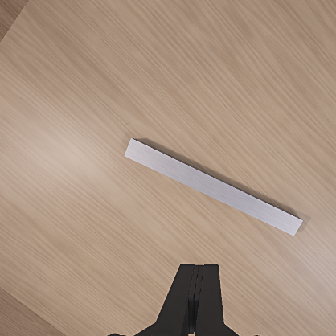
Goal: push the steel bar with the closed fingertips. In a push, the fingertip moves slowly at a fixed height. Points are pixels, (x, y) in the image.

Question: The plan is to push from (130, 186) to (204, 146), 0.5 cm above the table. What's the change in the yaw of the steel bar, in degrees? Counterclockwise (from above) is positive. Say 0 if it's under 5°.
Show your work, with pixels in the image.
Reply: In the image, it goes mostly right.
The center of mass is at (215, 187).
The push's line passes above the center of mass.
Pushing right, above the center of mass, turns it clockwise.
Answer: -32
